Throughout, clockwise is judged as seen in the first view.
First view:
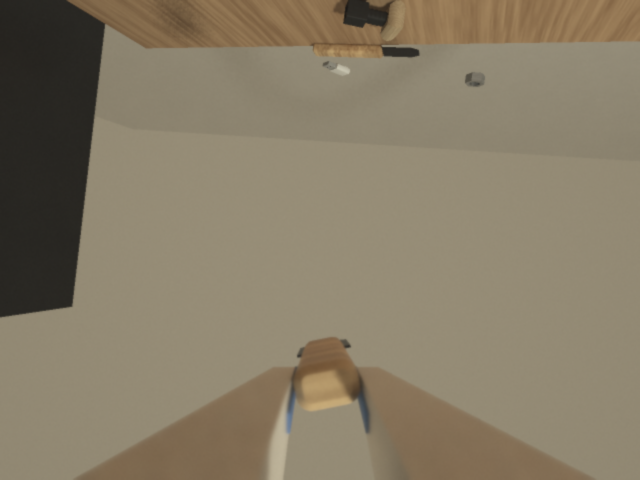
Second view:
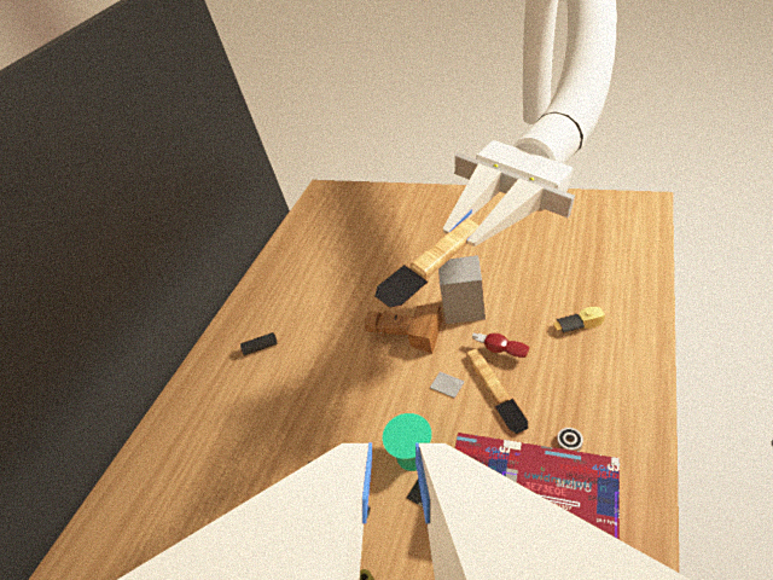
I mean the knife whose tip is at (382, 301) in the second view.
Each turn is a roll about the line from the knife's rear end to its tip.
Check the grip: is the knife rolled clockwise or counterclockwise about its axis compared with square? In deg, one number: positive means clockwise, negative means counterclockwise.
-11
